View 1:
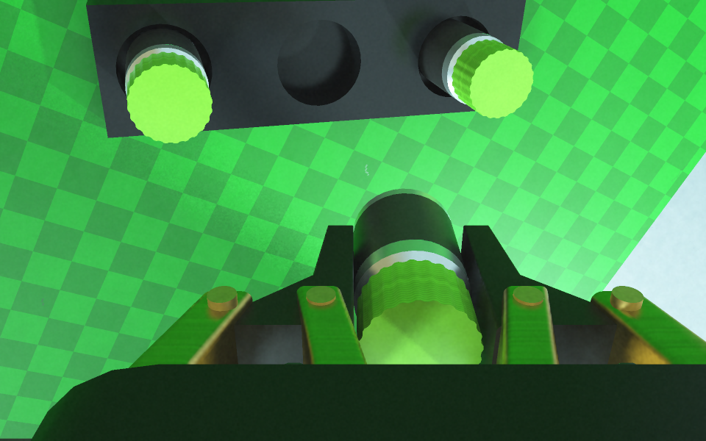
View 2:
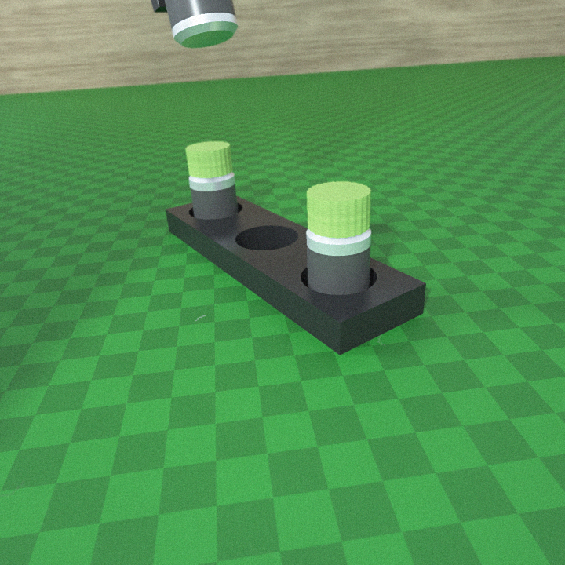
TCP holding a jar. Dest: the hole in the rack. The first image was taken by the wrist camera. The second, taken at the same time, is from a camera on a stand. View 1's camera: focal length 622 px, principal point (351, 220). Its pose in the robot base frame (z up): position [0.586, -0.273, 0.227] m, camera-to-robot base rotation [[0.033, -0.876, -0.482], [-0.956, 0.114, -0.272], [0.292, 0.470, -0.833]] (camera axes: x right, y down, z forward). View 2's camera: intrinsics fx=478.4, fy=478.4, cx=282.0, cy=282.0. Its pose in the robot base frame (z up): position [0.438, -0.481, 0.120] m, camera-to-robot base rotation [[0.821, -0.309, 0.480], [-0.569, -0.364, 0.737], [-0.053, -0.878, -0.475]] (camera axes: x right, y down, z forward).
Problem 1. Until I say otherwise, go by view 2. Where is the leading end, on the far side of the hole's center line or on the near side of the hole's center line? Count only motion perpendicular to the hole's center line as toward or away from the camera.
Near side
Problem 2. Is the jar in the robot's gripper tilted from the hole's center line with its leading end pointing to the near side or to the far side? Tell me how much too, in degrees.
Near side, 15 degrees
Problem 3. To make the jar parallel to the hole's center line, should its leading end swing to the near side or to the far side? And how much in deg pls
Far side, 15 degrees
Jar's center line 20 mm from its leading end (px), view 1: (409, 278)
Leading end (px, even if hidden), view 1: (401, 228)
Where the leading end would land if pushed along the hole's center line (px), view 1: (317, 116)
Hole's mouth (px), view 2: (266, 237)
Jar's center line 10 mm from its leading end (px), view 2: (200, 6)
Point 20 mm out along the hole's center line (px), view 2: (263, 191)
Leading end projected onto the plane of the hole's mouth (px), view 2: (231, 247)
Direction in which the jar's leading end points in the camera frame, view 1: [0.00, -0.47, 0.88]
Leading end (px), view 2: (207, 39)
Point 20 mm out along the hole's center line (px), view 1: (337, 82)
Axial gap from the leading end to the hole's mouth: 75 mm
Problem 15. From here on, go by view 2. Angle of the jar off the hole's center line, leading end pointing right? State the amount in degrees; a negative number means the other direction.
7
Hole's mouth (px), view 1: (319, 64)
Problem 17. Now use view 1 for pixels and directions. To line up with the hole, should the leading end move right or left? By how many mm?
Right, 1 mm
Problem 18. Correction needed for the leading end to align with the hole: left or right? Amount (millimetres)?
Right, 1 mm
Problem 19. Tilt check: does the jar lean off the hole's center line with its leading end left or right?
Right
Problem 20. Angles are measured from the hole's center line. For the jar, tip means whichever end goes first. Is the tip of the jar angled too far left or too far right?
Too far right
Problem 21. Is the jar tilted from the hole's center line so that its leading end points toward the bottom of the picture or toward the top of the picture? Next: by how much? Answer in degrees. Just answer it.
Down, 2 degrees
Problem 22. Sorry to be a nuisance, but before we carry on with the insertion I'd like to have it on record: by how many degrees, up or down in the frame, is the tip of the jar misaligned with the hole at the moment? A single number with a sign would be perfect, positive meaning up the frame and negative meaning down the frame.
-2°
